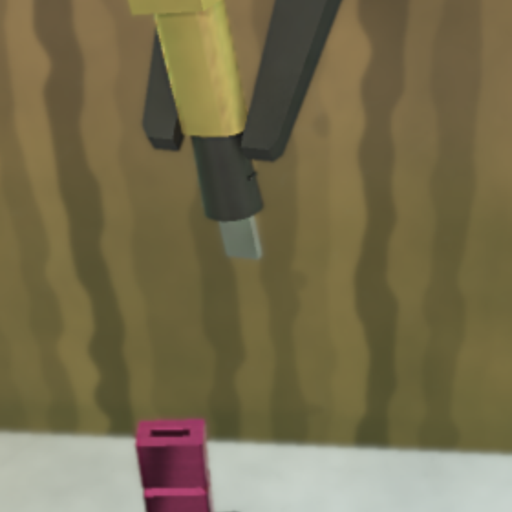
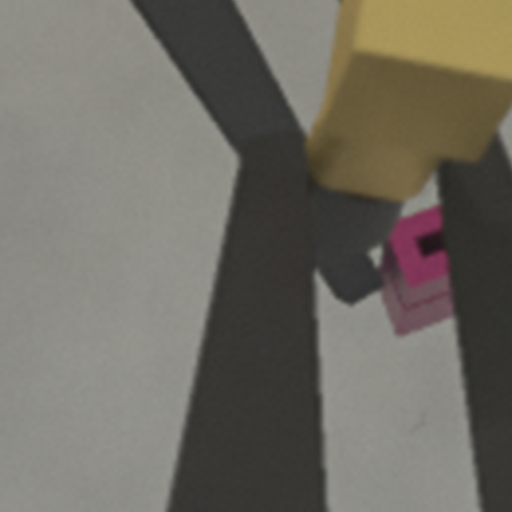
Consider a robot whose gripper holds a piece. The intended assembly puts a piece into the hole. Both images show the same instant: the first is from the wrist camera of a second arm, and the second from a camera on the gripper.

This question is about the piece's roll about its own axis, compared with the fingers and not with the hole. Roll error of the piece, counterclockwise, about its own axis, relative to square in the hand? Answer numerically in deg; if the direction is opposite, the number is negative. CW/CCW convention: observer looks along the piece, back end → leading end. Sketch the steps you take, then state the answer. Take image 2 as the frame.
Across its leading end, its midline runs from x=297, y=227 to x=361, y=239
Square in the fingers, that would run from x=297, y=235 to x=361, y=231
So it's rolled about 14° clockwise
Final answer: -14
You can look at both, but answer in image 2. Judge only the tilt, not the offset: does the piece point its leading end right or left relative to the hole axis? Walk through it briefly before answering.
Leading end at x=329, y=233
30 mm back along its center line: x=395, y=105
If it were straight, that would be at x=339, y=123
The difference has a component of 55.4 px right
At about 15.31 px/mm, that's 55.4 / 15.31 = 3.6 mm
Its back end leans asin(3.6 / 30) = 7° that way, so its leading end points left
Final answer: Left
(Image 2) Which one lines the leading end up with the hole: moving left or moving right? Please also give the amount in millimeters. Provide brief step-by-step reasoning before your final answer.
Leading end at x=329, y=233, hole at x=448, y=236
Gap along the axis ≈ 27.7 mm
Pushed straight in, it lands at x=322, y=308
Its miss has a component of 125.3 px left
Scale that way ≈ 11.21 px/mm
Offset = 125.3 / 11.21 = 11.2 mm
Final answer: 11.2 mm right
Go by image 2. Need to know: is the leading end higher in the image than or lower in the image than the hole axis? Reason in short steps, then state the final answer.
Leading end at x=329, y=233, hole at x=448, y=236
Gap along the axis ≈ 27.7 mm
Pushed straight in, it lands at x=322, y=308
Its miss has a component of 73.5 px down in the image
Scale that way ≈ 11.4 px/mm
Offset = 73.5 / 11.4 = 6.4 mm
Final answer: Lower
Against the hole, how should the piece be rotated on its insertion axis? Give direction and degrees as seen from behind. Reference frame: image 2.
Anticlockwise 30°
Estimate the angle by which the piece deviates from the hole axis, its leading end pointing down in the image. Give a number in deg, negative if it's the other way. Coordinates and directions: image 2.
3
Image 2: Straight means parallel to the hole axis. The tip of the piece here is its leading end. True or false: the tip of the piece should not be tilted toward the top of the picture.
False
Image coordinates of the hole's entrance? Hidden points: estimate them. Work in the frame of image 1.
x=170, y=432
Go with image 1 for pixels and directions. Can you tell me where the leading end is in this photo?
x=244, y=256
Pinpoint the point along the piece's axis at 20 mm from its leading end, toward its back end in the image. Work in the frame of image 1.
x=212, y=115
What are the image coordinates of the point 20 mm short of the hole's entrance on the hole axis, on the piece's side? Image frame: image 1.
x=154, y=317
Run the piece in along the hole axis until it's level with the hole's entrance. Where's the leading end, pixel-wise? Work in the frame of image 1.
x=257, y=421
